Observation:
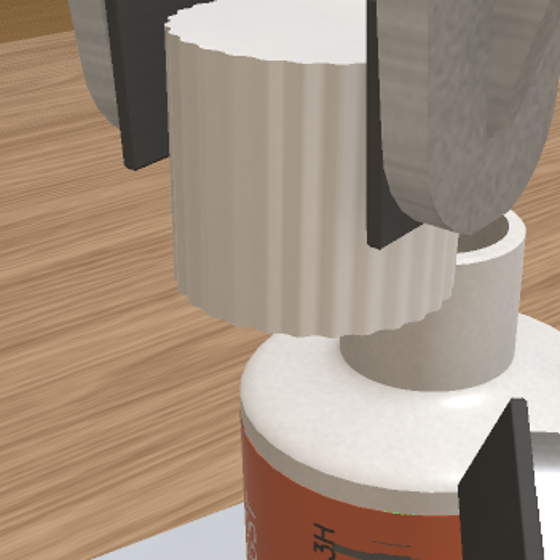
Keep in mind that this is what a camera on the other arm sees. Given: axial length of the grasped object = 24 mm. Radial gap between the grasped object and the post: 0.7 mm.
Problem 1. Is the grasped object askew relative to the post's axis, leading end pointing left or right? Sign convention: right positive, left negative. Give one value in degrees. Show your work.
Leading end at [314, 274]
20 mm back along its center line: [319, 69]
If it were straight, that would be at [313, 70]
The difference has a component of 6.2 px right
At about 11.23 px/mm, that's 6.2 / 11.23 = 0.6 mm
Its top leans asin(0.6 / 20) = 2° that way, so its leading end points left
Answer: -2
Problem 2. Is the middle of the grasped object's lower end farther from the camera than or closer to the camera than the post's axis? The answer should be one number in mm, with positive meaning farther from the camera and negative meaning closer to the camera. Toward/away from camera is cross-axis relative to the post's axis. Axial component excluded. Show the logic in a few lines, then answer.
Leading end at [314, 274], post at [432, 222]
Gap along the axis ≈ 1.8 mm
Pushed straight on, it lands at [314, 291]
Its miss has a component of 71.3 px closer to the camera
Scale that way ≈ 4.02 px/mm
Offset = 71.3 / 4.02 = 17.7 mm
Answer: -17.7
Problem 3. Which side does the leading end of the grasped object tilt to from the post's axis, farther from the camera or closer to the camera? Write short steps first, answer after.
If it were straight, the grasped object would be seen about 64° from end-on
It's seen about 66° from end-on
Its top leans 66 - 64 = 2° farther from the camera, so its leading end points closer to the camera
Answer: closer
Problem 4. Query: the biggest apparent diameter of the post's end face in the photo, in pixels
178 px
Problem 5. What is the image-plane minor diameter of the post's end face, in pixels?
71 px
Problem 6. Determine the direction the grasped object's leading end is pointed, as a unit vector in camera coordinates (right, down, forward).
[-0.04, 0.87, 0.49]
